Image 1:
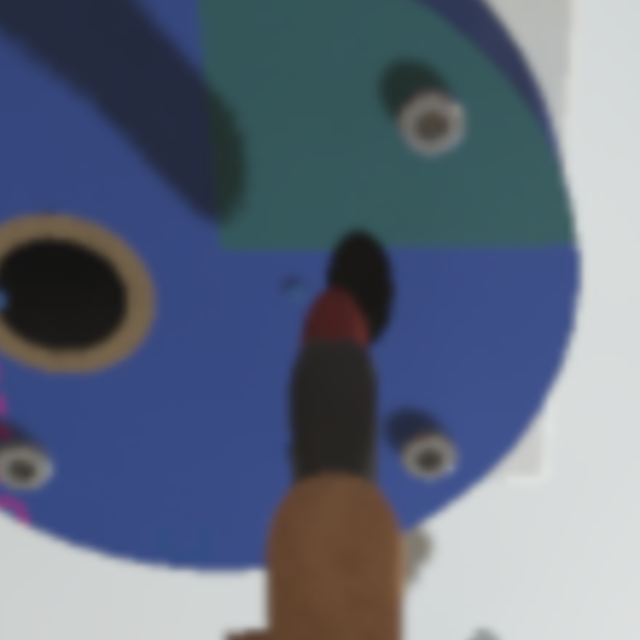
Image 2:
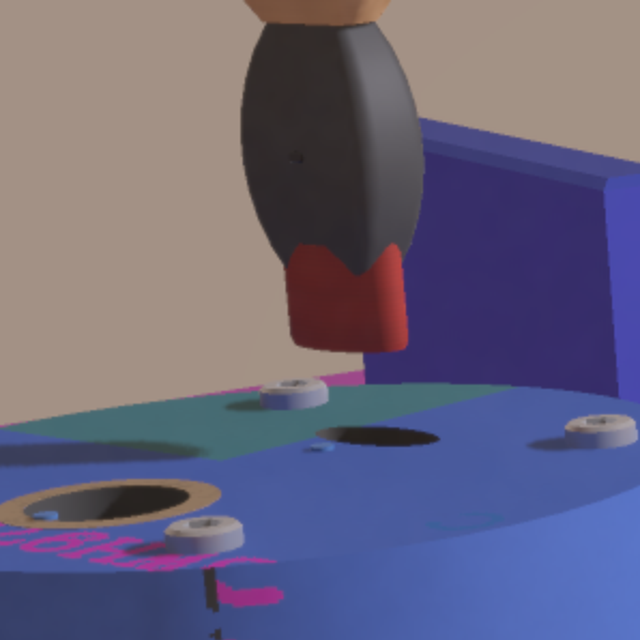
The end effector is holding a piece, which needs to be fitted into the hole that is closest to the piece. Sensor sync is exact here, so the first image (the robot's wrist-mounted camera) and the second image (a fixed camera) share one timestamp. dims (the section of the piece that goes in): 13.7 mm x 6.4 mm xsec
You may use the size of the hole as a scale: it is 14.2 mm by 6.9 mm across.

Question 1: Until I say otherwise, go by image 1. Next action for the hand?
Shift the piece 2.7 mm right and 0.6 mm to the near side. Then slide it straight in.
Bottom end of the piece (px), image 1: (333, 344)
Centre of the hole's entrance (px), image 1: (360, 290)
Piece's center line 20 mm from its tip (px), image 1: (334, 475)
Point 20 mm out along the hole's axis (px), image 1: (364, 410)
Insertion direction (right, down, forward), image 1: [-0.07, -0.66, 0.75]
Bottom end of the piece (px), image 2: (349, 344)
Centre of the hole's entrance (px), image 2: (377, 436)
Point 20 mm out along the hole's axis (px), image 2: (357, 207)
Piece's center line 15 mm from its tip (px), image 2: (333, 171)
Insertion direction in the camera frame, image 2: [0.06, 0.97, 0.23]
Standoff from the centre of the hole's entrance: 8.6 mm
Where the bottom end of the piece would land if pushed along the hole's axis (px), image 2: (358, 442)
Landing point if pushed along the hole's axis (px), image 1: (333, 295)
